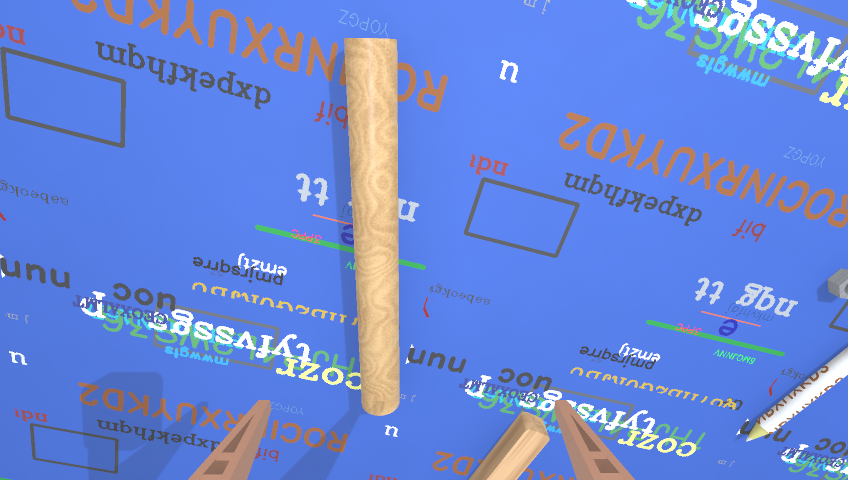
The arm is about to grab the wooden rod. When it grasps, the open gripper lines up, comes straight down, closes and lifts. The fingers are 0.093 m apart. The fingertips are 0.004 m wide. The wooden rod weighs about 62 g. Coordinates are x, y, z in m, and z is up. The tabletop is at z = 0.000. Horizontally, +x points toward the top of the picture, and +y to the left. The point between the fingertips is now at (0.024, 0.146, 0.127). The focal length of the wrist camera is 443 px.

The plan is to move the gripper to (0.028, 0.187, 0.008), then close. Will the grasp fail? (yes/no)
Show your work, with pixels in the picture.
Open fingertips: (259, 248) and (423, 249)
Their height above the table: 0.008 m
Way in: clear.
The fingers overlap it by 0.016 m from their tips.
Width at the pads: 0.024 m
Once gripped, the pads press on it head-on.
Weight: about 62 g
Center of mass: (376, 250), 0.002 m horizontally from the middle of where it's gripped
The pads can hold that.
Answer: no
